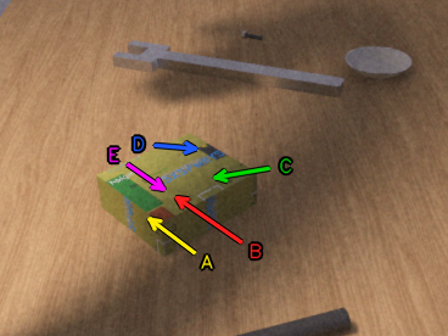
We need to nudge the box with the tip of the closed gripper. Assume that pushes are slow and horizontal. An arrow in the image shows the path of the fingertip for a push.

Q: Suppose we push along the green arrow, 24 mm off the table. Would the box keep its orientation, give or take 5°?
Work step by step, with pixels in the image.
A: The push goes from (268, 168) to (215, 177).
In the image, it goes mostly left.
The center of mass is at (178, 190). Projected to the push's height, it's at (177, 184).
The push's line passes through the center of mass.
Pushing left, through the center of mass, slides it with almost no turn.
Answer: Yes
